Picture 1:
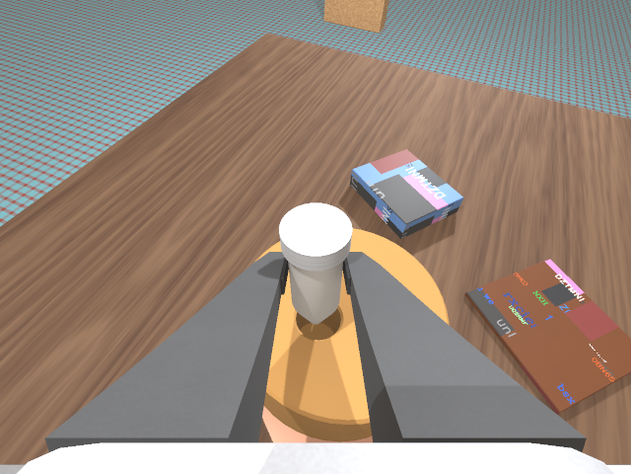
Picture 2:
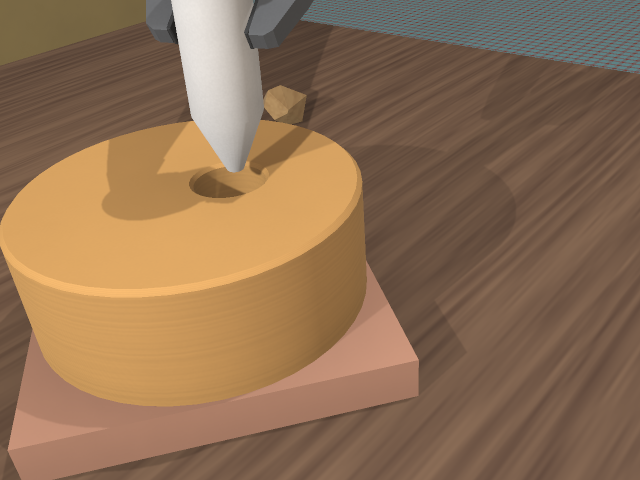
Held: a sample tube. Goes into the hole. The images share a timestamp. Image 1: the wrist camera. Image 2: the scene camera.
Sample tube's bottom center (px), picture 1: x=315, y=319
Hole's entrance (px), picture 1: x=318, y=317
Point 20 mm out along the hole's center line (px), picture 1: x=320, y=300
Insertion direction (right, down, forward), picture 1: [-0.04, 0.63, 0.77]
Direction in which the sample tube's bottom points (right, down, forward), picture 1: [0.00, 0.67, 0.74]
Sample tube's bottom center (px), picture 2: x=235, y=168
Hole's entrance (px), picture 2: x=229, y=178
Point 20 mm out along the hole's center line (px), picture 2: x=220, y=126
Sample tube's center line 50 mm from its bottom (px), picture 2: x=216, y=30
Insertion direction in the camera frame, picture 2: [0.07, 0.84, 0.54]
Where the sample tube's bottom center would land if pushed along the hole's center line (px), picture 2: x=236, y=175
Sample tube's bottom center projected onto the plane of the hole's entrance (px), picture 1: x=315, y=321
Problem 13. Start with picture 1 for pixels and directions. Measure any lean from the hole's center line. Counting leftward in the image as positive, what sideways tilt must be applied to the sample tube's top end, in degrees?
-3°
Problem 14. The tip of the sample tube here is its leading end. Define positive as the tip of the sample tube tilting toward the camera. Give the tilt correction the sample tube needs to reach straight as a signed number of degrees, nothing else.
-2
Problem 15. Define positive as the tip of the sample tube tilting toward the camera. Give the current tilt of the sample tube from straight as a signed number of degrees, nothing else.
2
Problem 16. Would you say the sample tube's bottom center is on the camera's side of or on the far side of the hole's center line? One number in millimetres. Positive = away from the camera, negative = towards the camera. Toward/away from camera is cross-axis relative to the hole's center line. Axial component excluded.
-3
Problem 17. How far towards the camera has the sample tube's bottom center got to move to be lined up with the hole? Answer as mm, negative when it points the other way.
-3
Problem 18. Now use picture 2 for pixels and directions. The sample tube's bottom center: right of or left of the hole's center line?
Right
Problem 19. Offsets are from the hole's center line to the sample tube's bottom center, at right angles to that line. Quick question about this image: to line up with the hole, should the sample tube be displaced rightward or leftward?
It should be displaced leftward.
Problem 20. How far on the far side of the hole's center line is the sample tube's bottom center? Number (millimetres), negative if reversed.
2
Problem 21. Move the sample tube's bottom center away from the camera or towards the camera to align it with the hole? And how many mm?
Towards, 2 mm
